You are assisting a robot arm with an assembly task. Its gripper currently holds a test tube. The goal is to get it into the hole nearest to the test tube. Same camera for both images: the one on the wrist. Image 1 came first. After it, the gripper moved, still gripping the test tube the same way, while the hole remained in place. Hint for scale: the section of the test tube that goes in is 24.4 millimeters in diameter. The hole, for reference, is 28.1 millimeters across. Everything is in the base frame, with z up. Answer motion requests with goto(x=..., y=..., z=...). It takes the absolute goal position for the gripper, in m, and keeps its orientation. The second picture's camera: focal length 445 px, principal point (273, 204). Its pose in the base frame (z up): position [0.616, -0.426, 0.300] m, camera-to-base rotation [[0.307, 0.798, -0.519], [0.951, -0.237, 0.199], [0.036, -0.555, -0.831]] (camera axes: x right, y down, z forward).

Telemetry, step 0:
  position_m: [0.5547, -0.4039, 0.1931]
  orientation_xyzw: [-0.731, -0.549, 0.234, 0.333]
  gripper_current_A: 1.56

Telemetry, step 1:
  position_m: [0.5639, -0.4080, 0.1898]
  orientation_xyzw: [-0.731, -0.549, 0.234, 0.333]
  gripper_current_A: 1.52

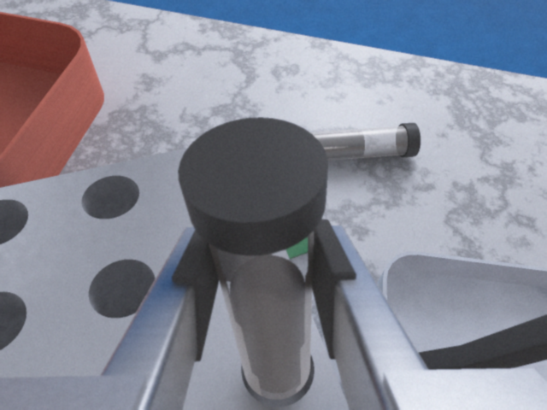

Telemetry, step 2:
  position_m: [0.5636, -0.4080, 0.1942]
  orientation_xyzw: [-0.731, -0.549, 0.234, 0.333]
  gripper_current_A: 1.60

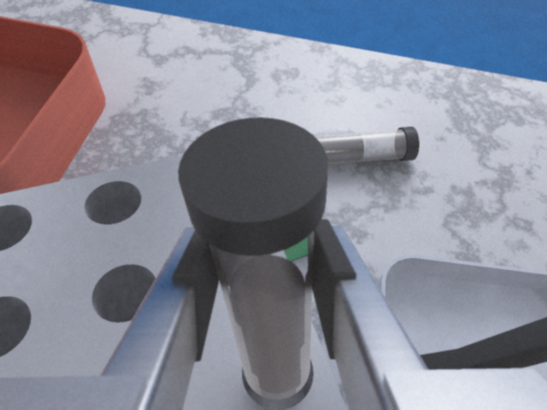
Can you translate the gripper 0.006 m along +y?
goto(x=0.5636, y=-0.4020, z=0.1942)
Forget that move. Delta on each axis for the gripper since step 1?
[-0.0003, 0.0000, 0.0044]
